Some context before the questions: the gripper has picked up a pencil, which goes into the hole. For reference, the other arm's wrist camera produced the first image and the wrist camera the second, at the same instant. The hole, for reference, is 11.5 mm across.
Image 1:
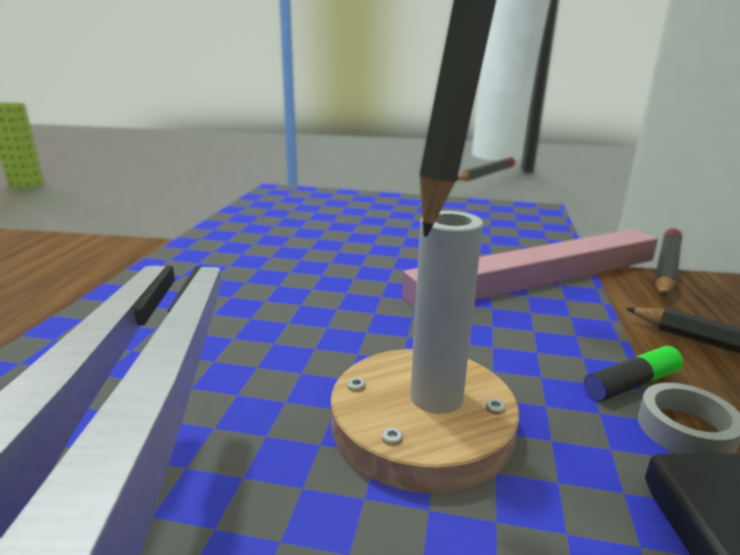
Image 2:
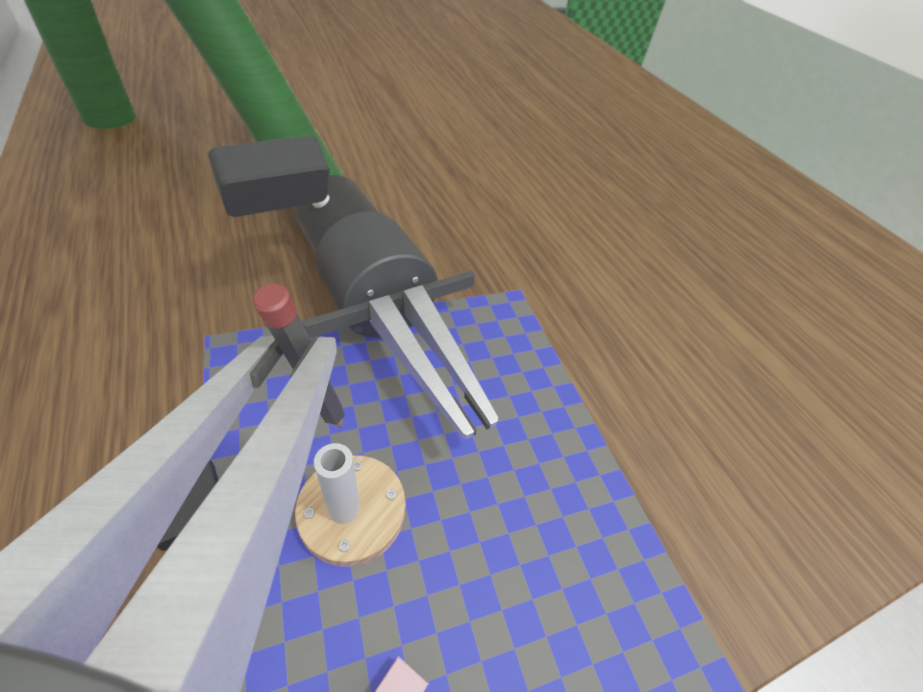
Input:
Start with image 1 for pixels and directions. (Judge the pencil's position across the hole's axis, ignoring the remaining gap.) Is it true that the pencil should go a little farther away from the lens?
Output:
Yes
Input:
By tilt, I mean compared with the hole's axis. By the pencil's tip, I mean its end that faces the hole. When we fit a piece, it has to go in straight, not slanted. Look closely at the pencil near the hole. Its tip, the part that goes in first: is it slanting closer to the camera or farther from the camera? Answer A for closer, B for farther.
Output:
A
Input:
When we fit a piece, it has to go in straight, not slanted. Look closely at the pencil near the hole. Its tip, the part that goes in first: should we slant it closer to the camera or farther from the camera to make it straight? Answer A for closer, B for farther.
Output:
B
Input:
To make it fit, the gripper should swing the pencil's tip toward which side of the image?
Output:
Right
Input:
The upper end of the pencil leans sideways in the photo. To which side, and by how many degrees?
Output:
Right, 8°
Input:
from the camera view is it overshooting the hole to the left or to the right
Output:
to the left
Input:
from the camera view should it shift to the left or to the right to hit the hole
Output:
to the right
